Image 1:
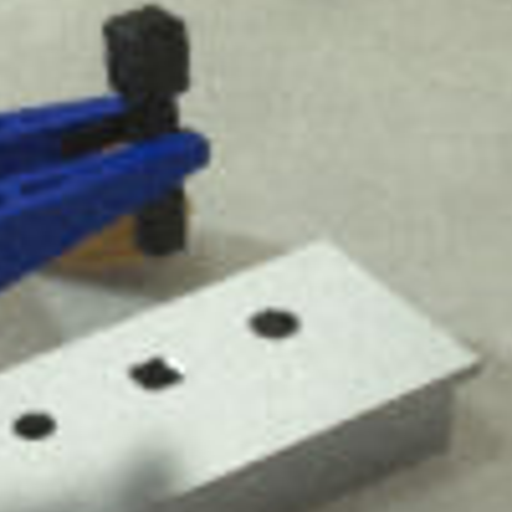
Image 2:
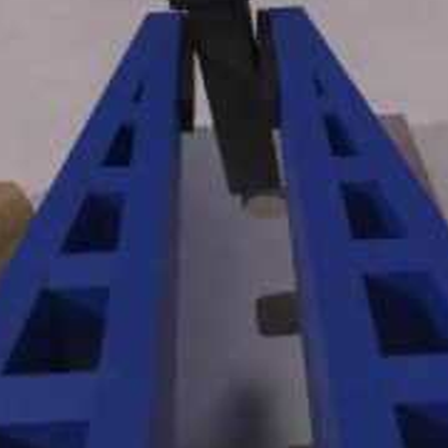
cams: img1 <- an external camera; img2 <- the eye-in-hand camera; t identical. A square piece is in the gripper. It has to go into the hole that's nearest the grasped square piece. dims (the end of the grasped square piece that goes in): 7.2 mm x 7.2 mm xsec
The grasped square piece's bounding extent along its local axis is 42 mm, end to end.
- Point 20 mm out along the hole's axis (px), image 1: (157,283)

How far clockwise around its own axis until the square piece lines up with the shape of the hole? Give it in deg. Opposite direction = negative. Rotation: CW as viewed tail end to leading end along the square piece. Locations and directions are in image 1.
-2
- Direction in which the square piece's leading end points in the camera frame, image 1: [0.14, 0.78, 0.61]
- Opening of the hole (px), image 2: (283,313)
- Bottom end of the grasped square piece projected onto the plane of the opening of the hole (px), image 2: (257,299)
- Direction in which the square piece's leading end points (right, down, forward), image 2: [0.16, 0.82, 0.56]
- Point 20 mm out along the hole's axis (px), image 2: (283,212)
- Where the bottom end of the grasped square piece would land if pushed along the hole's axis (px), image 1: (159,357)

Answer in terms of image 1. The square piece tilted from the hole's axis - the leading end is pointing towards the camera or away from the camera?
Towards

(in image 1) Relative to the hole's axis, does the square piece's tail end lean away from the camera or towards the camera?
Away
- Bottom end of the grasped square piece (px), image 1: (160,246)
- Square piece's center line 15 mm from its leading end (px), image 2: (235,84)
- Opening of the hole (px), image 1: (156,374)
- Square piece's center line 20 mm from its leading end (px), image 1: (153,140)

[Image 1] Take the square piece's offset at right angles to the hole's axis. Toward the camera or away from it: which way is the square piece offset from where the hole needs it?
Away
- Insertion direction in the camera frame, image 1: [0.07, 0.70, 0.71]

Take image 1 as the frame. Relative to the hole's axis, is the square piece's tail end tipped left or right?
Left

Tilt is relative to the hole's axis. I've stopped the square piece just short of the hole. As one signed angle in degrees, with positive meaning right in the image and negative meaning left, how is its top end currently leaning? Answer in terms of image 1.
-5°
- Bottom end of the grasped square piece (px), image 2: (254,175)
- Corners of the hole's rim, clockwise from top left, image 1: (125,370), (162,354), (188,377), (150,393)
